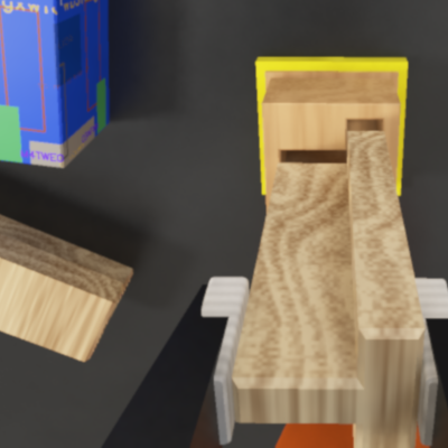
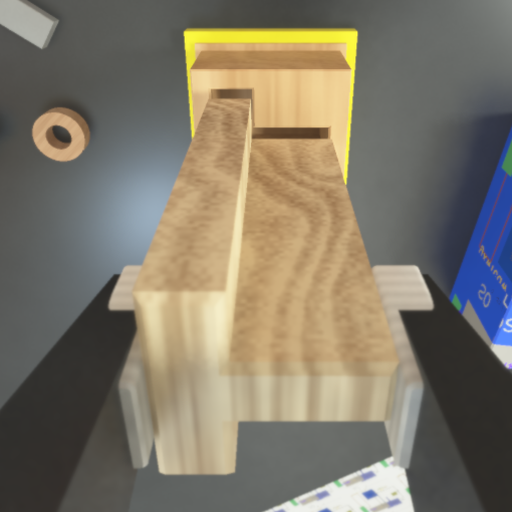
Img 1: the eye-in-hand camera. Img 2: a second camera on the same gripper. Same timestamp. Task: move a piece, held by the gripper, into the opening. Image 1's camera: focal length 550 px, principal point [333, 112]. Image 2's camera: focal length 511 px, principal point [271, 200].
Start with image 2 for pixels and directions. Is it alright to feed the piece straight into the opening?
Yes. It's lined up and straight, so push it straight in.
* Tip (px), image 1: [330, 176]
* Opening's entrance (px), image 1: [330, 166]
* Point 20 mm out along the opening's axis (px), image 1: [330, 197]
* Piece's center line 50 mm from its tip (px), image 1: [328, 281]
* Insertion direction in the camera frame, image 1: [0.00, -0.36, 0.93]
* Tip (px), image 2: [271, 155]
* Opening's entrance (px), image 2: [270, 146]
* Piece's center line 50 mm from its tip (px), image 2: [271, 257]
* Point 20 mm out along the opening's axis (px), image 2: [270, 175]
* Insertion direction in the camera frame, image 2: [0.00, -0.46, 0.89]
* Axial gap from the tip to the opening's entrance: 7.2 mm
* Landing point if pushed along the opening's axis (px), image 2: [271, 146]
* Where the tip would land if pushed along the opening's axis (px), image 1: [330, 166]
